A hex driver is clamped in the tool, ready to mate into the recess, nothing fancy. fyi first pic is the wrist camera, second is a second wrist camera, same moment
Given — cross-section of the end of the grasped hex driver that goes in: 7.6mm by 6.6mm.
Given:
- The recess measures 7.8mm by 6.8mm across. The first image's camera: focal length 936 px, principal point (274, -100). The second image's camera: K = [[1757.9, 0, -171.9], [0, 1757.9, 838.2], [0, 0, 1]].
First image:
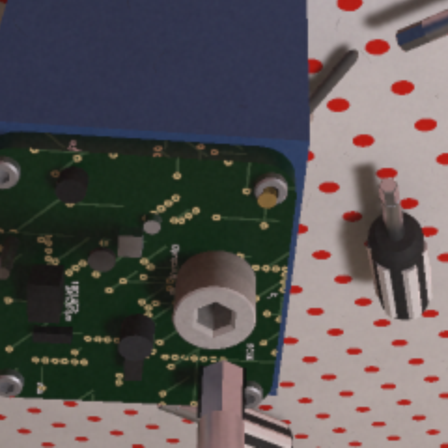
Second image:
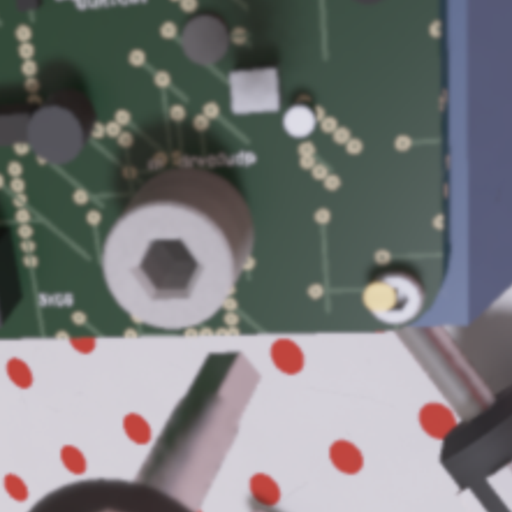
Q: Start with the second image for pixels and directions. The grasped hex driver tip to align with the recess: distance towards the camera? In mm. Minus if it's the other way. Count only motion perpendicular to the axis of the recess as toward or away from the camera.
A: -7

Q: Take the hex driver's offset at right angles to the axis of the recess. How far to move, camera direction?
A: 7 mm away from the camera.

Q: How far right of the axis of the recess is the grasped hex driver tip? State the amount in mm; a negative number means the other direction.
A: 13
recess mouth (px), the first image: (214, 319)
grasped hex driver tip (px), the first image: (222, 373)
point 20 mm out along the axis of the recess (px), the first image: (210, 408)
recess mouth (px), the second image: (166, 267)
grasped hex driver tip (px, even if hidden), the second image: (229, 376)
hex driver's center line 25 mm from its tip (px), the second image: (165, 496)
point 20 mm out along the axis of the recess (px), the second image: (117, 345)
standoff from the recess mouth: 25 mm
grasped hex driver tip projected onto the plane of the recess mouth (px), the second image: (285, 273)
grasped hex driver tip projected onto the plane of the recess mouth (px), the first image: (226, 263)

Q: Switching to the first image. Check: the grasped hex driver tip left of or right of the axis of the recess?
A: right
